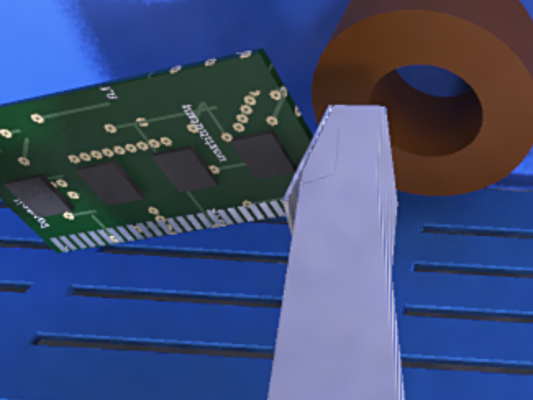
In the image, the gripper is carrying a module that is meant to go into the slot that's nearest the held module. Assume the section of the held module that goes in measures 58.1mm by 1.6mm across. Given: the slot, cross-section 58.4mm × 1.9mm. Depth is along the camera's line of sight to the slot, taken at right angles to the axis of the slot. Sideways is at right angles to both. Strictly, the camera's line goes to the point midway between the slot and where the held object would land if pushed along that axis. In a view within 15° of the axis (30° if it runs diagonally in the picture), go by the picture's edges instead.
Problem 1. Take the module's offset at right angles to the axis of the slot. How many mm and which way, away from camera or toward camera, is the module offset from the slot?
1.2 mm toward the camera.
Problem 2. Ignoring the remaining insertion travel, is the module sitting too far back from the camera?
No.
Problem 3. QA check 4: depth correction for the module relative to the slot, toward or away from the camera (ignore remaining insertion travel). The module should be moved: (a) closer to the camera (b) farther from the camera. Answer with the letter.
b
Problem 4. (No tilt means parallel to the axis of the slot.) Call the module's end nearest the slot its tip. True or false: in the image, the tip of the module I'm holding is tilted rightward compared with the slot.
True
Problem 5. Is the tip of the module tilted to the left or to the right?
The tip is tilted to the right.
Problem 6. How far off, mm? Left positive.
-1.6 mm
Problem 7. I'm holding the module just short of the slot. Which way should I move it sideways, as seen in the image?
Left.
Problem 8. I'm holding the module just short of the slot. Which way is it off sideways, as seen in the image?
Right.
